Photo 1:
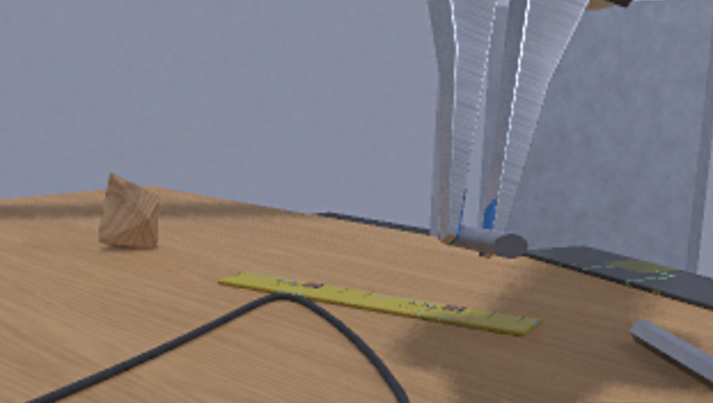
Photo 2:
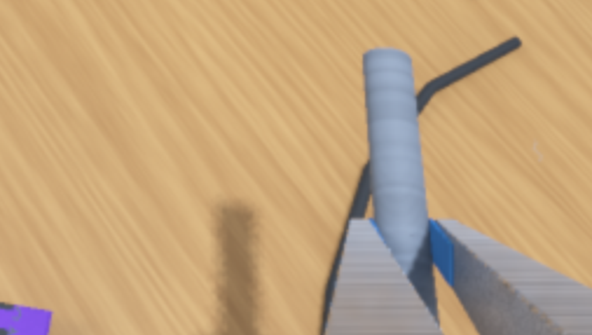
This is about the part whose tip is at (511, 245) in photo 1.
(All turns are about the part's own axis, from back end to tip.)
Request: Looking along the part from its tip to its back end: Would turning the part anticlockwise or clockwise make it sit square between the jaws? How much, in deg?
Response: 17 deg clockwise

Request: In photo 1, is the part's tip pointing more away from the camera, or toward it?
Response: toward
